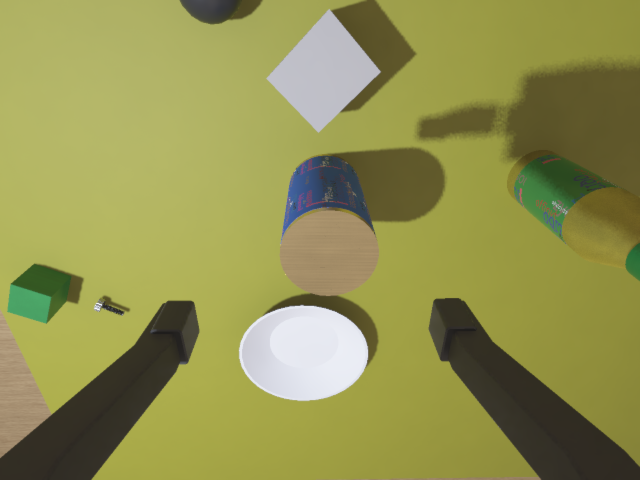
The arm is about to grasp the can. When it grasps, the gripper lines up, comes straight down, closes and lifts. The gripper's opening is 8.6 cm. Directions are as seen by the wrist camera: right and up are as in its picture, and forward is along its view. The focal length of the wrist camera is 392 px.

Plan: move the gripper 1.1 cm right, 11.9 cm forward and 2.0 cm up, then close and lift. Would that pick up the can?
Yes.

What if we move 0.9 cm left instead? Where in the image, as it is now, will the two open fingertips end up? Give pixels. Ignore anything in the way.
[172, 316] and [405, 314]

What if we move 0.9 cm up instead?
[197, 291] and [430, 289]
